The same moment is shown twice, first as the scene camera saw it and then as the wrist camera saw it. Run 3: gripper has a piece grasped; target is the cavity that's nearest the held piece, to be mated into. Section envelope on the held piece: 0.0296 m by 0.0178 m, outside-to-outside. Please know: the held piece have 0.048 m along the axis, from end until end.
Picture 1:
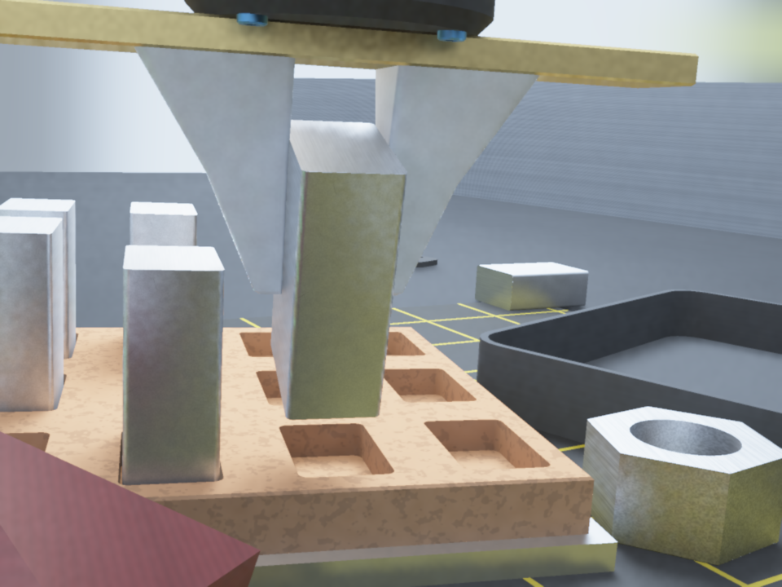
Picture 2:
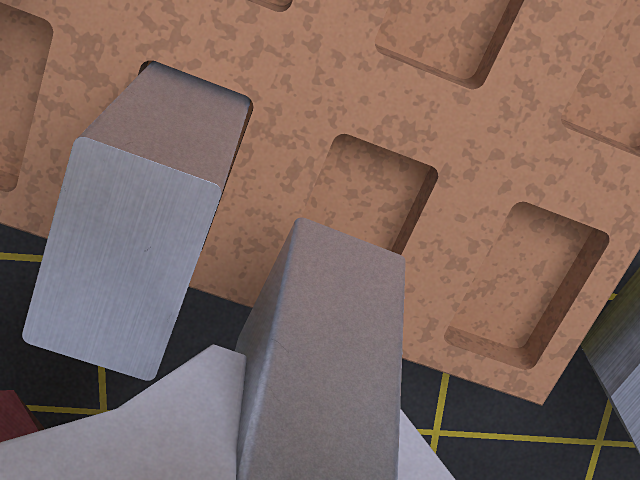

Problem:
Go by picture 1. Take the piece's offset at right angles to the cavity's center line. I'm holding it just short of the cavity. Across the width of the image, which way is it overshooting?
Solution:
To the left.
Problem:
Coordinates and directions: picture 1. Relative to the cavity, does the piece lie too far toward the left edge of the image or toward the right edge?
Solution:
It lies too far toward the left edge.
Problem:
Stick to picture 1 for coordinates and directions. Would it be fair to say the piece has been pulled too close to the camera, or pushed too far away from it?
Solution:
pulled
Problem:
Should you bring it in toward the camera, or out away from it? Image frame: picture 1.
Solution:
Out away from it
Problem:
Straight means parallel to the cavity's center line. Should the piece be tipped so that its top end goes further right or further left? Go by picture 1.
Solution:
left
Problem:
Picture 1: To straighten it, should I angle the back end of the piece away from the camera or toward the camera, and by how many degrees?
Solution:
Away from the camera, 15 degrees
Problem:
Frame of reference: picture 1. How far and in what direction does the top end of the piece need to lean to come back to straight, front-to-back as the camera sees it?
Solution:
15° away from the camera
